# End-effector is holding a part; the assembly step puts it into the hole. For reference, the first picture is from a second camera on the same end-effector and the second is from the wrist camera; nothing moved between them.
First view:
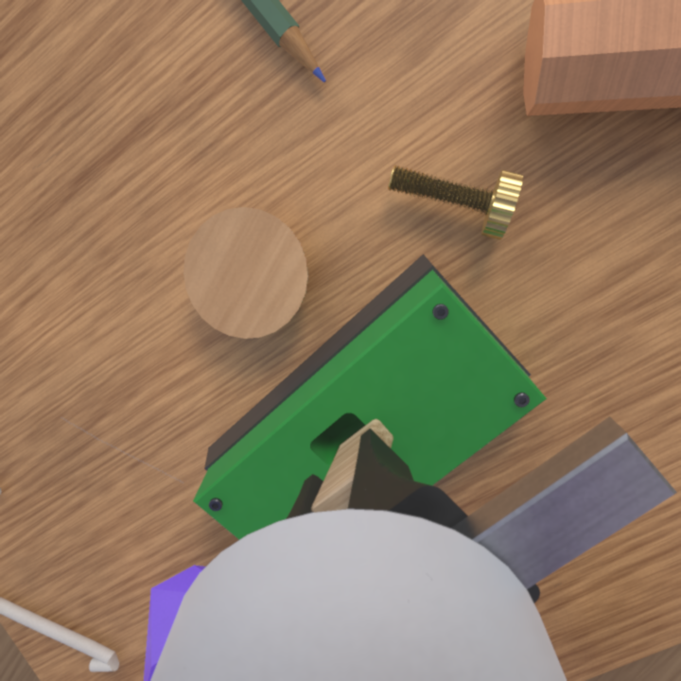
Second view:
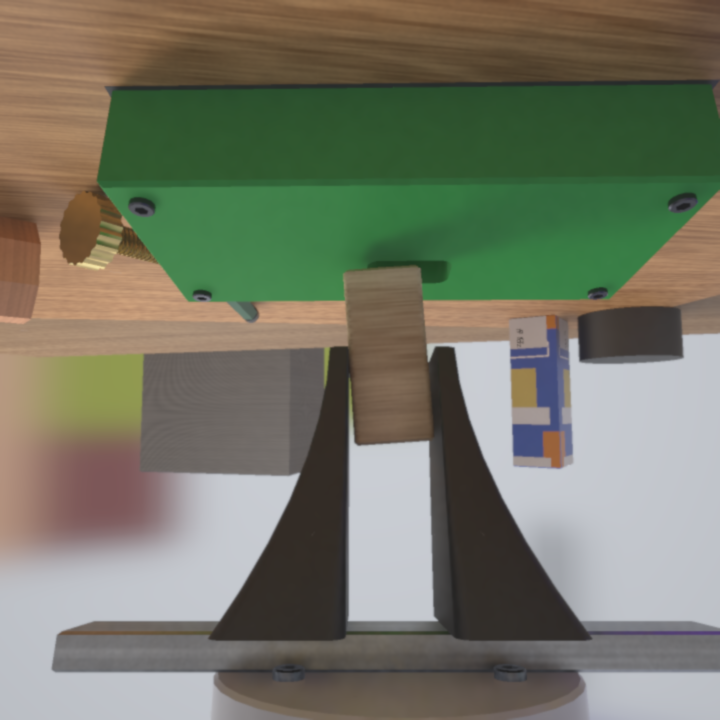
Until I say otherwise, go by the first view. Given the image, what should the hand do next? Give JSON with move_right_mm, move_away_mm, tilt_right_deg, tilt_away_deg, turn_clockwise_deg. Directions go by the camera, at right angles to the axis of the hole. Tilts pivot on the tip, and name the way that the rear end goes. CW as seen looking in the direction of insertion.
{"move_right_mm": -7.9, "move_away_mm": 0.5, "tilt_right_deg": 10, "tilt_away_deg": 5, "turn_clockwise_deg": -1}
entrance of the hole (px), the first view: (339,439)
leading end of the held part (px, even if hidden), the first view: (366,442)
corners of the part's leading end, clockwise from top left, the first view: (340,447), (376,419), (392,437), (356,464)
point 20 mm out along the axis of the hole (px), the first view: (337,477)
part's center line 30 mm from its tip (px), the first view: (347,494)
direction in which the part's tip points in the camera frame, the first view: [0.20, -0.23, 0.95]
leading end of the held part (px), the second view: (381,272)
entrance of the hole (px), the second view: (408,272)
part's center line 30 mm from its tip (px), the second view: (392,418)
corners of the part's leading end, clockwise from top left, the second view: (346,269), (417,265), (414,275), (346,279)
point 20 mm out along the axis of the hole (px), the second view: (411,360)
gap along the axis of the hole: 3 mm
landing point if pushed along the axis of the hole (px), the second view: (380,261)
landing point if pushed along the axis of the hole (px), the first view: (366,438)
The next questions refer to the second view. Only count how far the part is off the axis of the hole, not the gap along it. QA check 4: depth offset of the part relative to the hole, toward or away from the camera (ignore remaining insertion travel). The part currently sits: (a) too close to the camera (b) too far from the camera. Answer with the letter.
a
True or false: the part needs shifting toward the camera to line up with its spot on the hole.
False
